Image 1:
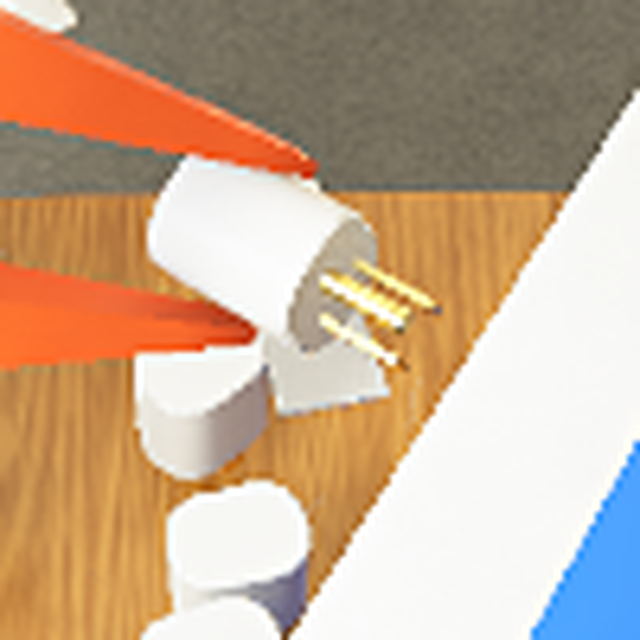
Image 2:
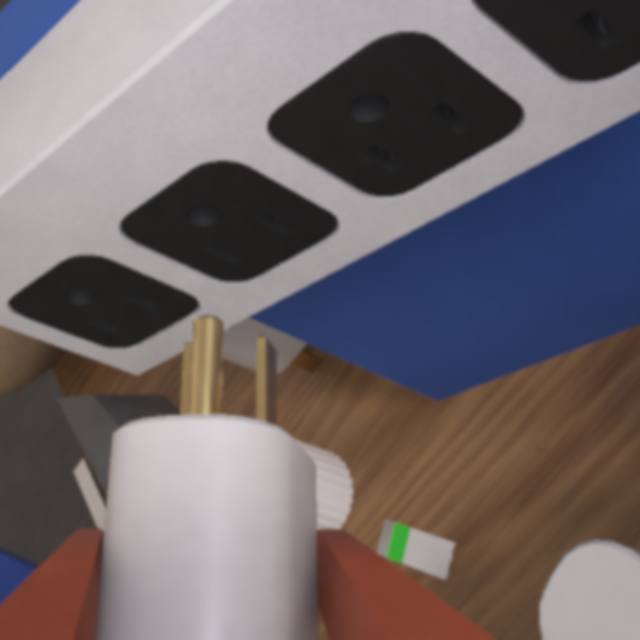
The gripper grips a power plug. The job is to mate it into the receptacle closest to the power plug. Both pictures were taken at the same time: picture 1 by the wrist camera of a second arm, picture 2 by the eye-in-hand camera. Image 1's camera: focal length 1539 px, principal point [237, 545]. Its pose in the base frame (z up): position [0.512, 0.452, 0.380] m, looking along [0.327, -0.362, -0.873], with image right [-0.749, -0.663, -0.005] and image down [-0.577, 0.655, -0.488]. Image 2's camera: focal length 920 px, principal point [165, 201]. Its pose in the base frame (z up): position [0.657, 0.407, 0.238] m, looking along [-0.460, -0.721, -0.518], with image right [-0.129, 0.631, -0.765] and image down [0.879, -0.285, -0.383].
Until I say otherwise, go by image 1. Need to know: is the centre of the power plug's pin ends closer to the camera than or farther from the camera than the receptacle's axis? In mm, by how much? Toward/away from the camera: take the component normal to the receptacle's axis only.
Farther, 1.6 mm
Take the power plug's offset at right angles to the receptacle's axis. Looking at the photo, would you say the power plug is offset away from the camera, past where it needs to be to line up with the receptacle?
Yes
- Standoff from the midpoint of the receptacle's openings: 19.3 mm
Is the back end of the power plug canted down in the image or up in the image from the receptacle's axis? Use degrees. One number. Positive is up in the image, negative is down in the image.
5
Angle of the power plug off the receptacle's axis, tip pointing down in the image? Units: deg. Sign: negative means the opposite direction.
5
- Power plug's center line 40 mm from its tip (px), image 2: [211, 599]
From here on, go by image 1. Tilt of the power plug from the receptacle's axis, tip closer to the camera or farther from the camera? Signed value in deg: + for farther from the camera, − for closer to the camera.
-5
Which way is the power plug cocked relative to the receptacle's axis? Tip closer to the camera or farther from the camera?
Closer
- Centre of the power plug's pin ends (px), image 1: [413, 331]
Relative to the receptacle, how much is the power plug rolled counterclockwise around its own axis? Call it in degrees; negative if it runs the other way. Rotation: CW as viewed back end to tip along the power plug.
-29
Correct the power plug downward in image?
Yes
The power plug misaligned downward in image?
No
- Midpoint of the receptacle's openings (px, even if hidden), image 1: [499, 385]
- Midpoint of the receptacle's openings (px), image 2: [228, 228]
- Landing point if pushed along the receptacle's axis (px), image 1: [506, 374]
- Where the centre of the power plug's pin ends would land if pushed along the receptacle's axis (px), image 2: [217, 235]
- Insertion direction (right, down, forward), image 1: [0.86, 0.44, -0.25]
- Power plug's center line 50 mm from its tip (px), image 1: [205, 214]
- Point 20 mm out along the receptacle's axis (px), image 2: [233, 331]
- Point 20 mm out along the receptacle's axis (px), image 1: [403, 341]
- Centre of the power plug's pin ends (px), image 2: [220, 333]
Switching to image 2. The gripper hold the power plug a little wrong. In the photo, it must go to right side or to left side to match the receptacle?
Right side
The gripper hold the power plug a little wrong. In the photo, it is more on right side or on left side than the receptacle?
Left side
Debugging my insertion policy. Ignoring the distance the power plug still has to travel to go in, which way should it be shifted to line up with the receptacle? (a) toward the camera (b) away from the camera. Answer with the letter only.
a
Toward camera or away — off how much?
2.0 mm away from the camera.
